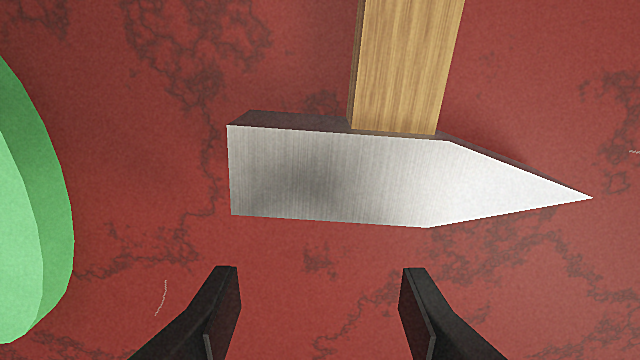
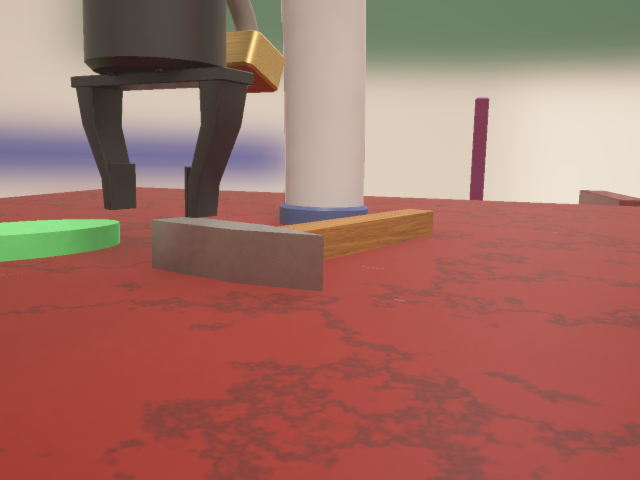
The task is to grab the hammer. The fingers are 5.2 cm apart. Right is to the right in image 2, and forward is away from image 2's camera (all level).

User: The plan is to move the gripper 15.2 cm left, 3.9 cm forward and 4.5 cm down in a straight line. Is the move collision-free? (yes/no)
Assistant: no
